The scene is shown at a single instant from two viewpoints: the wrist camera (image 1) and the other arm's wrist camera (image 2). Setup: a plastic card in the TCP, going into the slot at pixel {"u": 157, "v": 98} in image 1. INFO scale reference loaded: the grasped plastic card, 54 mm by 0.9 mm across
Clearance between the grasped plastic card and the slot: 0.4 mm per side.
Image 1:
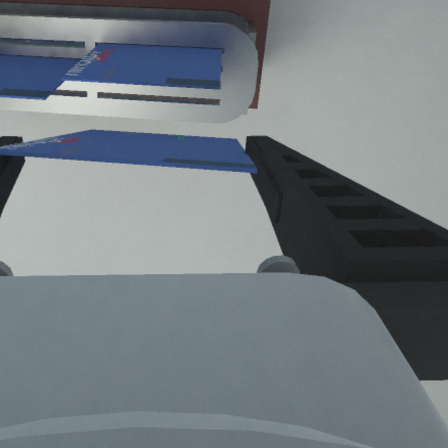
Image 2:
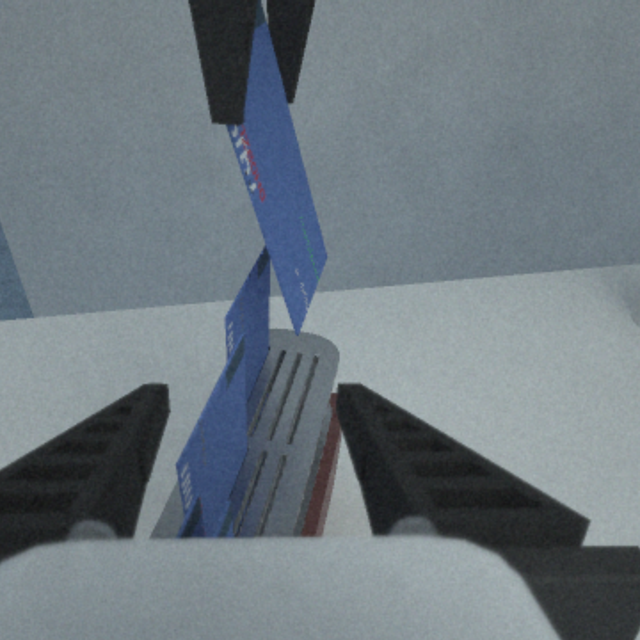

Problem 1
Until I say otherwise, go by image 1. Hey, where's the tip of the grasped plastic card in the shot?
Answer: [163, 135]
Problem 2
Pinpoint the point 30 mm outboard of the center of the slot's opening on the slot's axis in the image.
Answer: [147, 122]
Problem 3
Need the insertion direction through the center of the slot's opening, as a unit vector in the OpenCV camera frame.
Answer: [0.14, -0.46, 0.88]
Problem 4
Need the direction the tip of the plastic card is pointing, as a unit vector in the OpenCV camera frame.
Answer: [0.12, -0.14, 0.98]
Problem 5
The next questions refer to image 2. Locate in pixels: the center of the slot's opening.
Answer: [304, 395]
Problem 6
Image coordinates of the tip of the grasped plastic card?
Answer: [313, 293]
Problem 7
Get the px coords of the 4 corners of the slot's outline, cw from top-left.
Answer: [314, 355], [318, 356], [291, 442], [286, 441]
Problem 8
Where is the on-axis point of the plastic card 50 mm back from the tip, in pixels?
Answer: [271, 149]
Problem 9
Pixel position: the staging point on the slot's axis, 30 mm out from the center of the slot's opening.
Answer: [309, 335]
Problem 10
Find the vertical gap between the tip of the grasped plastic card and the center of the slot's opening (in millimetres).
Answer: 43 mm
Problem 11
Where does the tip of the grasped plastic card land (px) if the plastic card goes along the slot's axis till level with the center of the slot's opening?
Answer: [305, 383]
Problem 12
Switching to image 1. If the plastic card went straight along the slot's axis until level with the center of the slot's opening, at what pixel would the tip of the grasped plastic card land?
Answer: [174, 97]
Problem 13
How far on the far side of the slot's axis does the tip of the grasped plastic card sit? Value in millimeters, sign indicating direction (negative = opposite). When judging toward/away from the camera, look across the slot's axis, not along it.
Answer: -3
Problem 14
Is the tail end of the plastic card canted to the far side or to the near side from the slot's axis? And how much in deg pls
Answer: near side, 19°
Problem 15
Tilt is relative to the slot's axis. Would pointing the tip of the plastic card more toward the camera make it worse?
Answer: No
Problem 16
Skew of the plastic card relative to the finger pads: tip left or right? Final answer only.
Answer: right
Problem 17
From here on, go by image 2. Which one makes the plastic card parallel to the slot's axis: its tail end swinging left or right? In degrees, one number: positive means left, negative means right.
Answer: -19
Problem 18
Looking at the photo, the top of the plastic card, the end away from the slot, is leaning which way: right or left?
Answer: left
